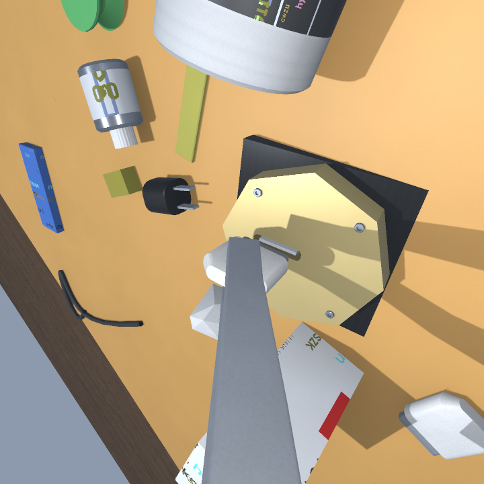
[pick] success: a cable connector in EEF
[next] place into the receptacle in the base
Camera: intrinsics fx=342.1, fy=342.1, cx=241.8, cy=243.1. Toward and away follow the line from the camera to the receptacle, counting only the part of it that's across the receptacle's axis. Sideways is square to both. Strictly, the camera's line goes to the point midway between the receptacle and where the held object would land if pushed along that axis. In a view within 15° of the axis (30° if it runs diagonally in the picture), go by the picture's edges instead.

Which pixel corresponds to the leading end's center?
(264, 250)
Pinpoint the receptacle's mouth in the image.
(276, 247)
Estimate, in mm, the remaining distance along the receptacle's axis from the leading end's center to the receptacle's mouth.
6.4 mm
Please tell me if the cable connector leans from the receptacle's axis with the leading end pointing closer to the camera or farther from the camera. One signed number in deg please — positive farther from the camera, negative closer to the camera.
6
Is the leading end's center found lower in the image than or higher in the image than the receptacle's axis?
higher
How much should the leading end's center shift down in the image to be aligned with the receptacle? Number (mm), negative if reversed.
3.2
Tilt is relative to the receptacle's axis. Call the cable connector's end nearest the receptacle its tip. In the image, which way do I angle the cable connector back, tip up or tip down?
Tip up
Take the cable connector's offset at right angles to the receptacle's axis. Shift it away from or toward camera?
Toward
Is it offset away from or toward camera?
Away
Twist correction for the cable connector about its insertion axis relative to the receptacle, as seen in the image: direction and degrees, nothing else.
counterclockwise 3°
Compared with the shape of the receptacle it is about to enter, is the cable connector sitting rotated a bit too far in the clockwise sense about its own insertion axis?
Yes
